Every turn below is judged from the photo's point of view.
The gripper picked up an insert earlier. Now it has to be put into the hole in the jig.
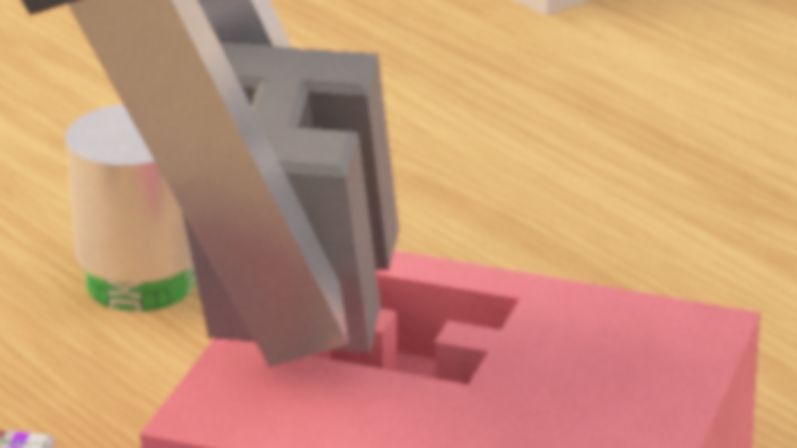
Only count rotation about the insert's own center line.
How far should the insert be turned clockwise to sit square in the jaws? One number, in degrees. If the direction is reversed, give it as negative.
-18
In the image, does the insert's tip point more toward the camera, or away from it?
away
